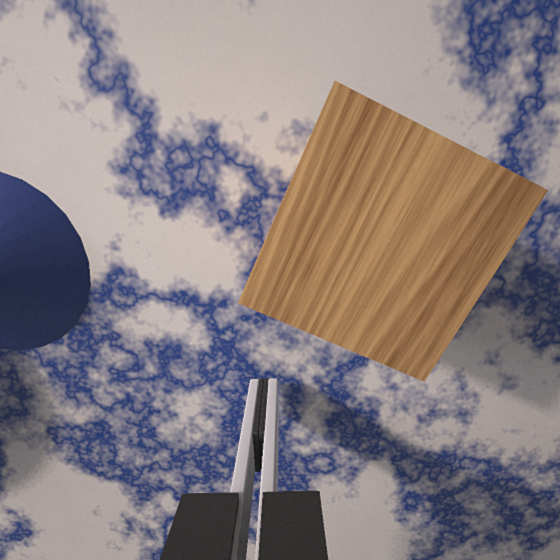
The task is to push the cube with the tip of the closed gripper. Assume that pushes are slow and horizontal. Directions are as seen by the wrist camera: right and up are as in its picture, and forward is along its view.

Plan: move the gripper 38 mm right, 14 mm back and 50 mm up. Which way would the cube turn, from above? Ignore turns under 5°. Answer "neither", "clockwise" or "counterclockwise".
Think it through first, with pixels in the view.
The push goes from [264, 394] to [364, 272].
In the view, it goes mostly up.
The center of mass is at [358, 236]. Projected to the push's height, it's at [346, 230].
The push's line passes right of the center of mass.
Pushing up, right of the center of mass, turns it counterclockwise.
Answer: counterclockwise

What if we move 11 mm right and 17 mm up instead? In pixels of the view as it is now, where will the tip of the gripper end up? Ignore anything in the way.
[292, 352]
